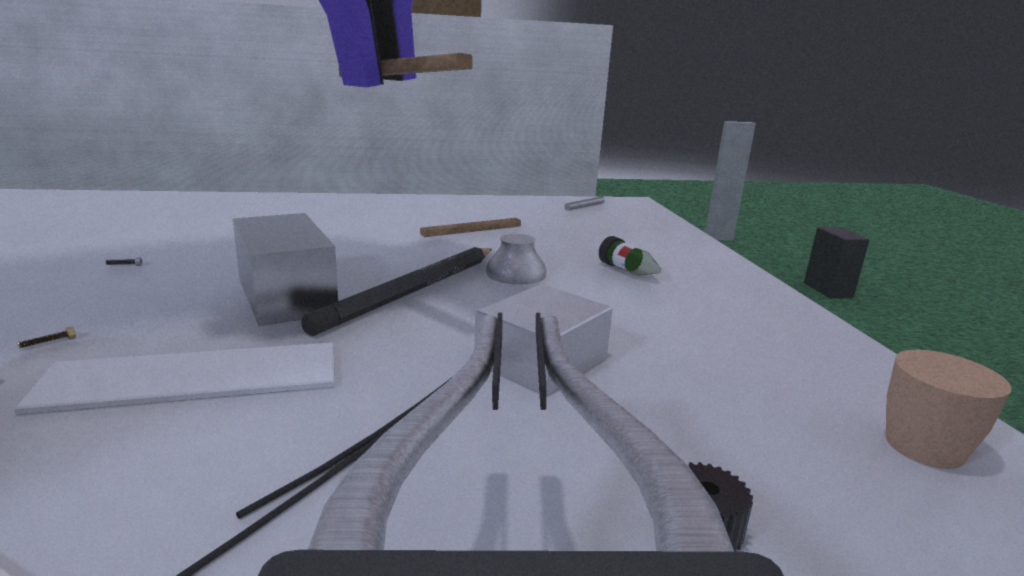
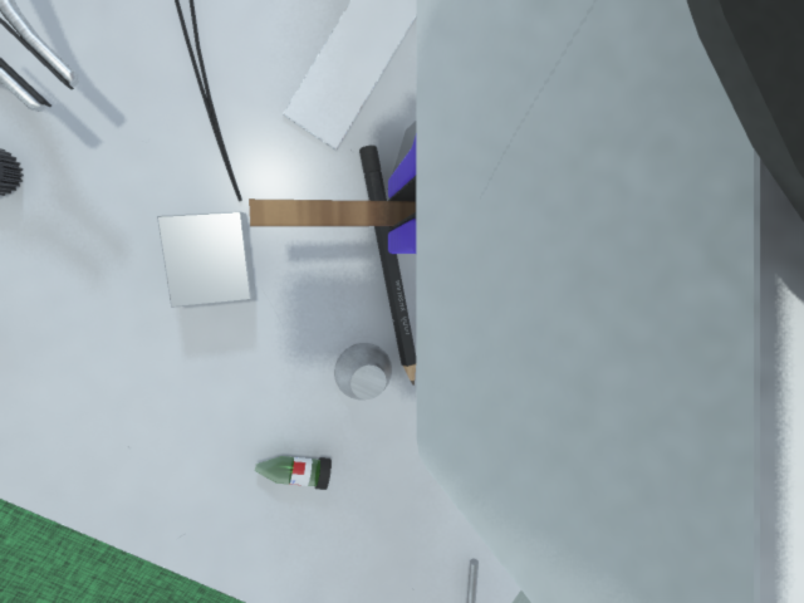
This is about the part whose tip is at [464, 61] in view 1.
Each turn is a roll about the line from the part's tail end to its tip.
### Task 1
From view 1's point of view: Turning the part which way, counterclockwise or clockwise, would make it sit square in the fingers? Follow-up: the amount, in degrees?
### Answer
11 degrees counterclockwise
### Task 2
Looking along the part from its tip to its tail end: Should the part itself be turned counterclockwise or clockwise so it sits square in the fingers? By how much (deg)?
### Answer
11 degrees counterclockwise
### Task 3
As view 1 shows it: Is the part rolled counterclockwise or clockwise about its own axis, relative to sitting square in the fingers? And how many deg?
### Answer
11 degrees clockwise
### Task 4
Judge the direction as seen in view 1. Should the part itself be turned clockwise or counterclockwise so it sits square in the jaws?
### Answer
Counterclockwise
